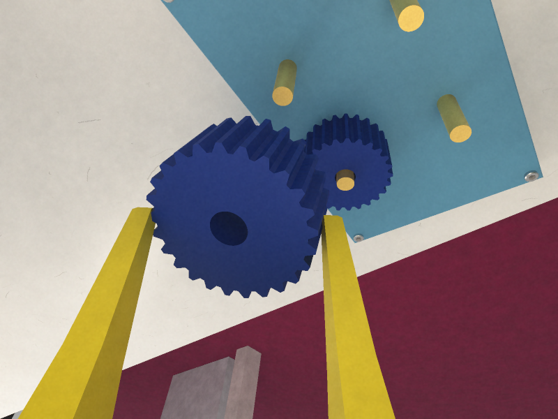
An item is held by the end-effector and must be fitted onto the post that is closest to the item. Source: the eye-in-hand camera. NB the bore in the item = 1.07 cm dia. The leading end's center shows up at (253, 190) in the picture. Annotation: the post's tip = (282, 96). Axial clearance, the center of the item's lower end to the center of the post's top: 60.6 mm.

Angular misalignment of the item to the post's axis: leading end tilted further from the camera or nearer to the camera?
Further
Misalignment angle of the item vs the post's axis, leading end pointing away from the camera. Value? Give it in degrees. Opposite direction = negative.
12
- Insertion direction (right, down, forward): [0.10, -0.69, 0.72]
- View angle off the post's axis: 28°
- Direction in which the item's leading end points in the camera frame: [0.23, -0.48, 0.84]
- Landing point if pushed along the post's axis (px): (273, 99)
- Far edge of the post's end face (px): (280, 105)
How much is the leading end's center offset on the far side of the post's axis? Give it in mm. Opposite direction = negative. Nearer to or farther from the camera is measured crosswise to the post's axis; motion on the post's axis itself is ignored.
2
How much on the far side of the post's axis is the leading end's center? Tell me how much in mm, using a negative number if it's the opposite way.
2
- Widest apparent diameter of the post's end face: 21 px
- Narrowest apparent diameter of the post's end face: 19 px
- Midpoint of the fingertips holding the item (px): (238, 216)
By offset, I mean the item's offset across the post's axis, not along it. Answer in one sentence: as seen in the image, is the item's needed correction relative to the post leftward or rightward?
Its needed correction is rightward.
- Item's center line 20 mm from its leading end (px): (232, 223)
